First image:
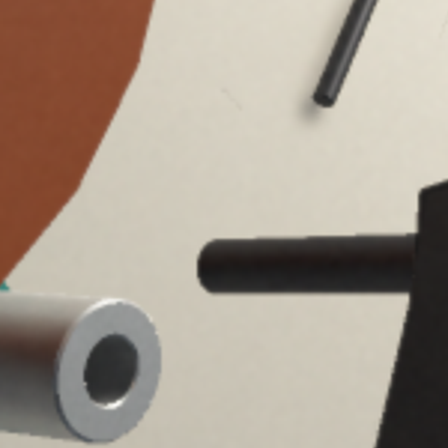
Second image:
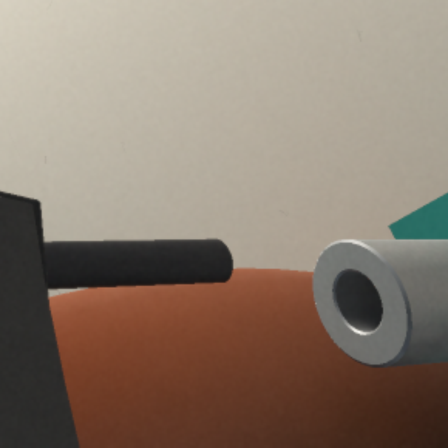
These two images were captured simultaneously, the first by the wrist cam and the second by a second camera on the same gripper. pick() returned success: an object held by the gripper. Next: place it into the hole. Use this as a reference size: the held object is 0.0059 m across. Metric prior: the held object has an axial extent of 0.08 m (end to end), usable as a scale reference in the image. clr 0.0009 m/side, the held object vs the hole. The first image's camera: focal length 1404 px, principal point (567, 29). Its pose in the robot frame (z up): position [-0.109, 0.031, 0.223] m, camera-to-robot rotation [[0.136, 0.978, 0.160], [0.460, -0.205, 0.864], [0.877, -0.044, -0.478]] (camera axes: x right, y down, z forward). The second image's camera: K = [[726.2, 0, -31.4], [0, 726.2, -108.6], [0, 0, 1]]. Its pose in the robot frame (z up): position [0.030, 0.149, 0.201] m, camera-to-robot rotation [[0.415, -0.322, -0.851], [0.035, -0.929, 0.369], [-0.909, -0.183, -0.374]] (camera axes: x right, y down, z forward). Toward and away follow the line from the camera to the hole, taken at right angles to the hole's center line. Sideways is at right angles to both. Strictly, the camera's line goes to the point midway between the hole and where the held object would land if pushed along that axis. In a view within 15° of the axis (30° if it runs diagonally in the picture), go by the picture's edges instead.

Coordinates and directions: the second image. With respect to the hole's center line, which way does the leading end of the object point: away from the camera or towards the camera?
towards
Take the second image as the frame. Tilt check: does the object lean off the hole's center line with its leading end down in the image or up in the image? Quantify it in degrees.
1 degree up
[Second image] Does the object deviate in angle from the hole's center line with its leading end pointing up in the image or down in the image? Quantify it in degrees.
1 degree up
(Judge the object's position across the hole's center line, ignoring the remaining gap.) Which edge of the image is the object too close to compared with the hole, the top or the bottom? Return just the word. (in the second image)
top
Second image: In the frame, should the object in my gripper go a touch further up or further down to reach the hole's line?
down
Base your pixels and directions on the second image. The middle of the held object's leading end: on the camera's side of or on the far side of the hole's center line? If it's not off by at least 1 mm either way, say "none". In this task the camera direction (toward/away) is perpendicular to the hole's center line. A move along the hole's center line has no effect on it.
far side
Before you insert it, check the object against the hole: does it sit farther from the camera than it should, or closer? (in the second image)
Farther
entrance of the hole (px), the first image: (112, 370)
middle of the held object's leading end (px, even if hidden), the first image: (212, 266)
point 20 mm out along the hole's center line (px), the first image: (249, 384)
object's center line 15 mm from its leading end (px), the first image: (318, 264)
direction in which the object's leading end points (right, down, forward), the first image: [-0.86, 0.10, 0.50]
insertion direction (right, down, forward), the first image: [-0.88, 0.04, 0.48]
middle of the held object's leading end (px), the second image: (222, 260)
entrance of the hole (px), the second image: (357, 301)
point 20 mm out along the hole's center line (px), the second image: (249, 305)
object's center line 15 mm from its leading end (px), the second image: (137, 262)
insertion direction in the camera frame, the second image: [0.91, 0.18, 0.37]
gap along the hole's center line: 14 mm
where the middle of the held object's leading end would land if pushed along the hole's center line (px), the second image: (290, 259)
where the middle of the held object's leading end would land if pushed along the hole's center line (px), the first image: (120, 262)
